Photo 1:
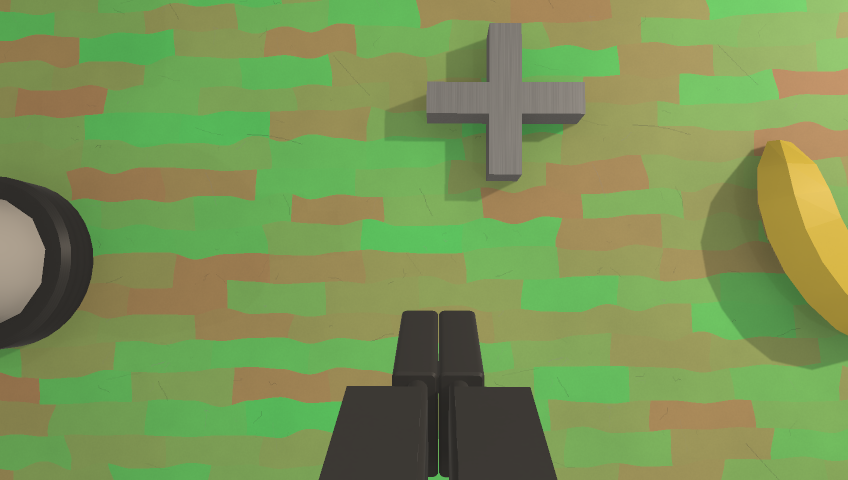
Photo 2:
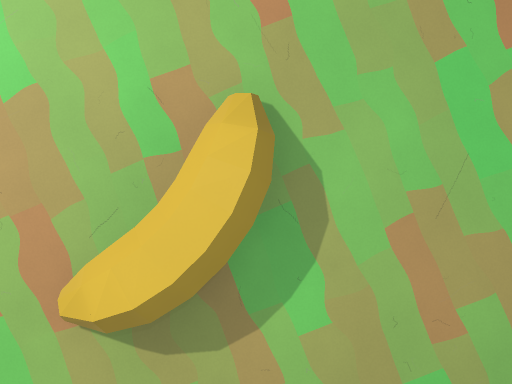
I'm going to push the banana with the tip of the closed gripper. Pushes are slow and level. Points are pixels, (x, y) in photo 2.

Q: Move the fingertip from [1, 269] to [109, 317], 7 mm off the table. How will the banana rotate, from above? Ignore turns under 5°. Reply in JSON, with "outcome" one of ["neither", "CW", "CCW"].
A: {"outcome": "CCW"}
